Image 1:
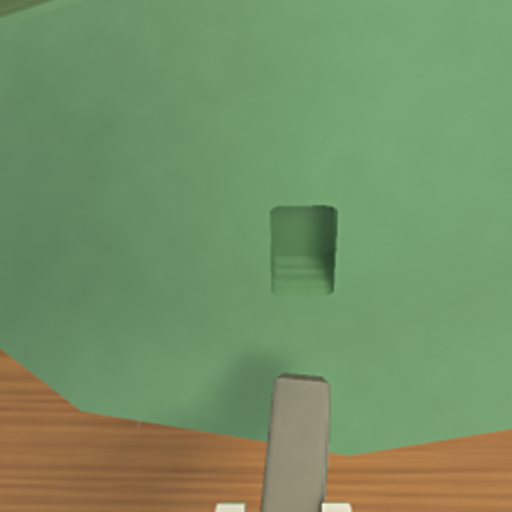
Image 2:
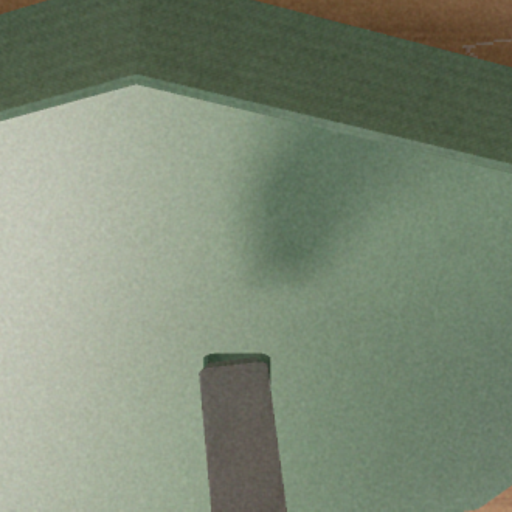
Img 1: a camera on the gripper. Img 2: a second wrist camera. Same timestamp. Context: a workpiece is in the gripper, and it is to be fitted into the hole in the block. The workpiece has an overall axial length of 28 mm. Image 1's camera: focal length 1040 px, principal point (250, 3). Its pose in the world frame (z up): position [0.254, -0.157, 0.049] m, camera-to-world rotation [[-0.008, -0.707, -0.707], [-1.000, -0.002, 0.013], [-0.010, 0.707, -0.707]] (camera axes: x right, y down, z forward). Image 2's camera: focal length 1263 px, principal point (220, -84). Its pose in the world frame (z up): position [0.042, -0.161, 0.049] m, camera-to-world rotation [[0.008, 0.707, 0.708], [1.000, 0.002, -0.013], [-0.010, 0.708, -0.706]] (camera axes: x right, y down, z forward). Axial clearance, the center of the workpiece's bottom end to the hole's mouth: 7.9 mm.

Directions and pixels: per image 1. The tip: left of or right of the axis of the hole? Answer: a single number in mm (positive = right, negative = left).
-0.4
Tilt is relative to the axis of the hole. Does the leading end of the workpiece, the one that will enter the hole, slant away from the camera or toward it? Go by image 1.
toward
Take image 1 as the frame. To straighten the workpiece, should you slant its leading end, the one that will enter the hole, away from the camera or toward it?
away
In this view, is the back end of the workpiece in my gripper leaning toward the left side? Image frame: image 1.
Yes
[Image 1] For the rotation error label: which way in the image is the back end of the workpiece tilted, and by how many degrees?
Left, 6°
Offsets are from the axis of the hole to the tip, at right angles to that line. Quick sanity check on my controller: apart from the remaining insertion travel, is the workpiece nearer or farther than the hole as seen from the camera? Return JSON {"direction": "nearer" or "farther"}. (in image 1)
{"direction": "farther"}
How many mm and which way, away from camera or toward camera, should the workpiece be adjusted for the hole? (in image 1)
15.9 mm toward the camera.
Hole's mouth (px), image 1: (303, 253)
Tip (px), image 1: (303, 402)
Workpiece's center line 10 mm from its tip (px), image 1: (295, 503)
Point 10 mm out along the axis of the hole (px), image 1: (305, 348)
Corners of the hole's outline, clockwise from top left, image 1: (268, 205), (338, 205), (333, 296), (271, 296)
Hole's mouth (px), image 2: (238, 391)
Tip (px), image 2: (235, 400)
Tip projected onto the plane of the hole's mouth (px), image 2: (235, 314)
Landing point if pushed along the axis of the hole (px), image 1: (301, 331)
